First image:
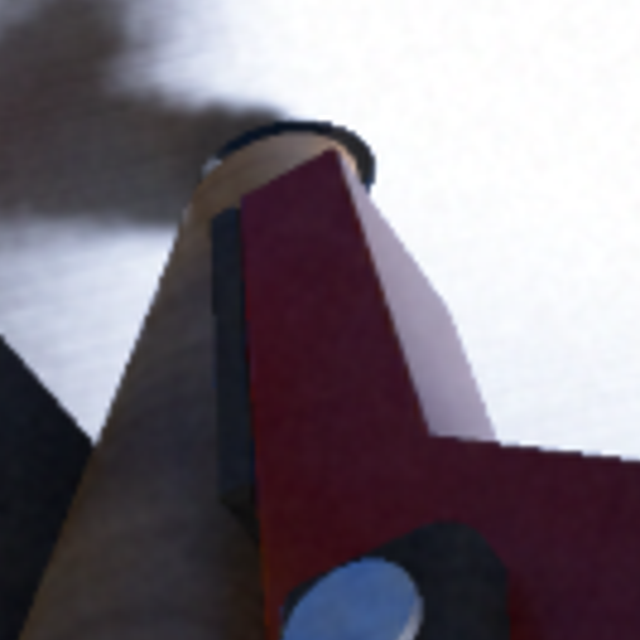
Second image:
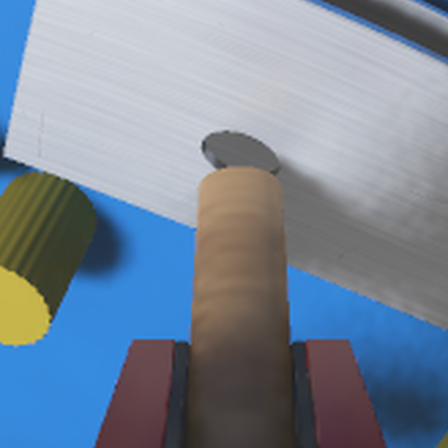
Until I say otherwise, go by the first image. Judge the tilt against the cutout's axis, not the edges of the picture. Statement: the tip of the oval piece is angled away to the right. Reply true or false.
true
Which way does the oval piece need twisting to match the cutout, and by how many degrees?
Clockwise, 19.9°
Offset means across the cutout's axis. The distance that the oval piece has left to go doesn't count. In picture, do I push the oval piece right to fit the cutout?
Yes
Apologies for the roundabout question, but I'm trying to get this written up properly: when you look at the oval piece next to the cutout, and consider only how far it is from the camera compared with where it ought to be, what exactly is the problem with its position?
It's too close to the camera
